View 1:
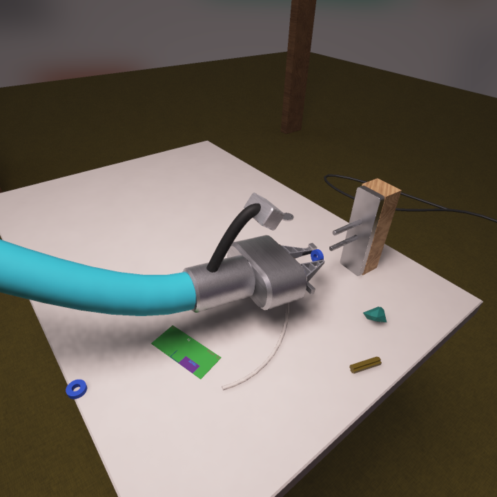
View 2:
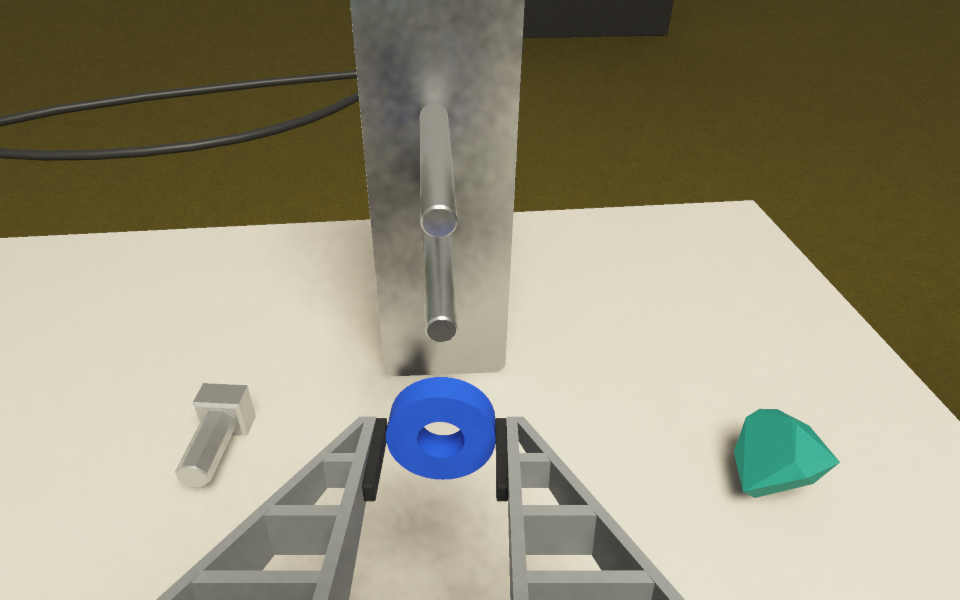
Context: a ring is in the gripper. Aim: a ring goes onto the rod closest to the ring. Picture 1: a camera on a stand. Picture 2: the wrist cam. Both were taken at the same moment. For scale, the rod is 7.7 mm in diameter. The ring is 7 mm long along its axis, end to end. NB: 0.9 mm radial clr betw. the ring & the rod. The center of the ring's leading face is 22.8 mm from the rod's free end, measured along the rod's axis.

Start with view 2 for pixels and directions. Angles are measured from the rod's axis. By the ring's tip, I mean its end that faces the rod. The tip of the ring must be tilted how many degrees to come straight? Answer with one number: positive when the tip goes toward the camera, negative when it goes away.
+6°
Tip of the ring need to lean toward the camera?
Yes
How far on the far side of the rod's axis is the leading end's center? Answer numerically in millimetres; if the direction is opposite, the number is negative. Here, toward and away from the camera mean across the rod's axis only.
4.4
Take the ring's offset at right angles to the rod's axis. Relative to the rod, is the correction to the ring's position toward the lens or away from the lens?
Toward the lens
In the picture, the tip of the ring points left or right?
right
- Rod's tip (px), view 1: x=330, y=248
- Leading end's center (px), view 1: x=318, y=256
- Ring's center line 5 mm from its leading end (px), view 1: x=316, y=256
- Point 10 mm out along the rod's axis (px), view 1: x=325, y=251
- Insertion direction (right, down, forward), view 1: [0.82, -0.33, 0.47]
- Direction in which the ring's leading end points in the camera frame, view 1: [0.86, -0.20, 0.48]
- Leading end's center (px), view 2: x=442, y=417
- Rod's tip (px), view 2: x=441, y=330
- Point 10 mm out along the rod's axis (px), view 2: x=442, y=360
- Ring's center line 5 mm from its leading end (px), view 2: x=441, y=434
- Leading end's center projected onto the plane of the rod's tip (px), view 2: x=440, y=345
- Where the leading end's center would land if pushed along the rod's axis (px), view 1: x=330, y=251
